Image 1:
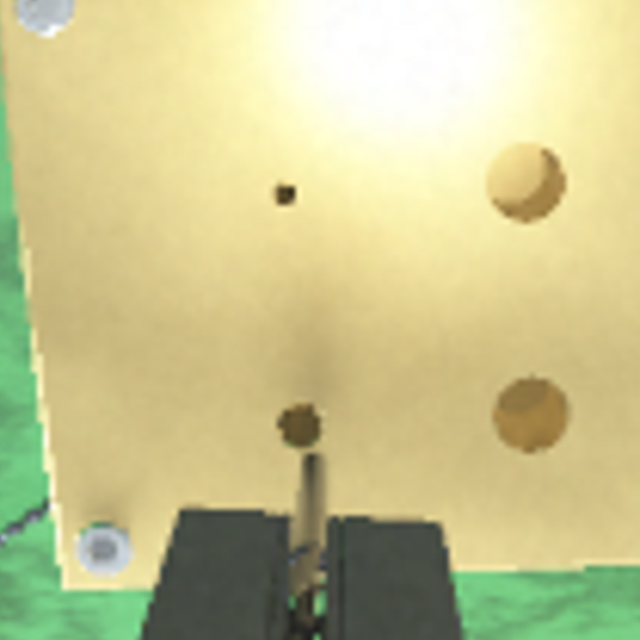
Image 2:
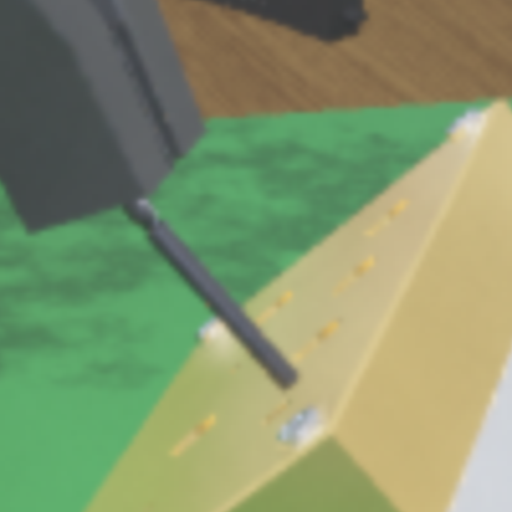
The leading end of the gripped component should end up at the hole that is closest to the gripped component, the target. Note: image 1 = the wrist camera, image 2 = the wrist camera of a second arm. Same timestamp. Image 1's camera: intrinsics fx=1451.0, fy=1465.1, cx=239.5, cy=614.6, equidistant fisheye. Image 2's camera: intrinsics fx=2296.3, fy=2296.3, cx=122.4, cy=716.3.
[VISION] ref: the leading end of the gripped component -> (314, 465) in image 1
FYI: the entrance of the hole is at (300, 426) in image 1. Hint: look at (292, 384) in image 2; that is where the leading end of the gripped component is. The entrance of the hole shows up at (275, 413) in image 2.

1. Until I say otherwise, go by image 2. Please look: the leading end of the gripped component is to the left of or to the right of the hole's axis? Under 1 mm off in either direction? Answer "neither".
Right
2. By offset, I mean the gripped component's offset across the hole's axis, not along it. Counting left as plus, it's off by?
-4.0 mm
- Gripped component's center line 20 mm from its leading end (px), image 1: (310, 534)
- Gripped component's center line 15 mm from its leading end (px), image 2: (214, 295)
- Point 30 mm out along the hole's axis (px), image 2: (117, 235)
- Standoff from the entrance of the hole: 0.14 cm
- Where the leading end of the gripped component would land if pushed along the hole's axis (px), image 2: (299, 392)
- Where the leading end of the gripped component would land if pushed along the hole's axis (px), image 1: (314, 461)
